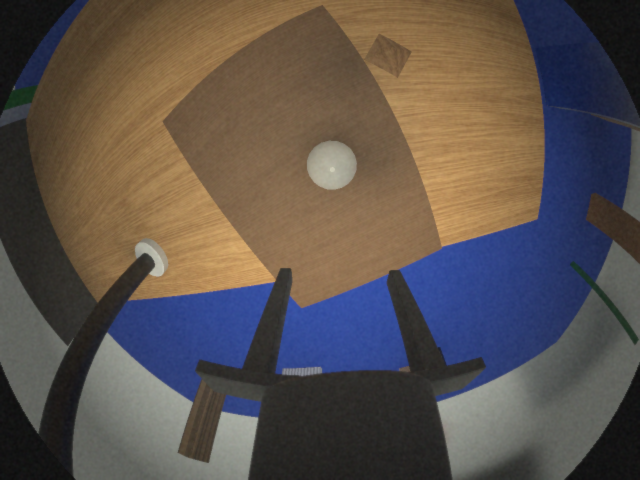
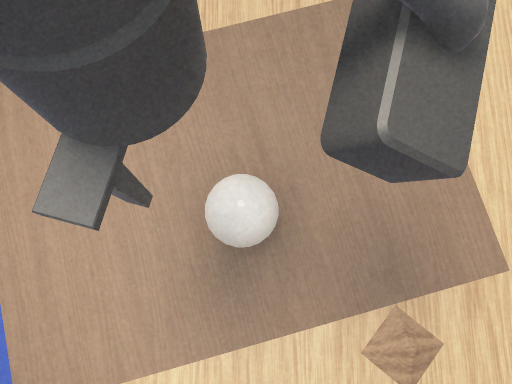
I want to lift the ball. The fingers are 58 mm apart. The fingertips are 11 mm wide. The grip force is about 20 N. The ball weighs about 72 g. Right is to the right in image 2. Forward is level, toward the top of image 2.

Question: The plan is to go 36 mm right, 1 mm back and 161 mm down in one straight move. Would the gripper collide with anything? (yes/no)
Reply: yes
